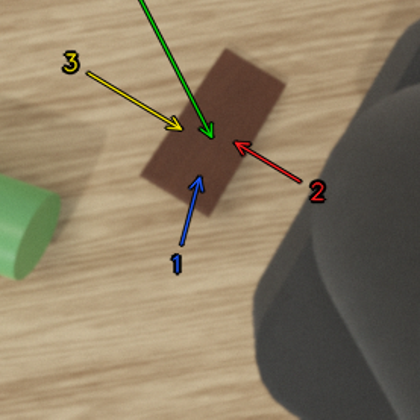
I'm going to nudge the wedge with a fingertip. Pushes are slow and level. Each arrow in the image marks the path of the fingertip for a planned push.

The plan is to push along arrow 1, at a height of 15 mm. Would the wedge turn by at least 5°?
No.
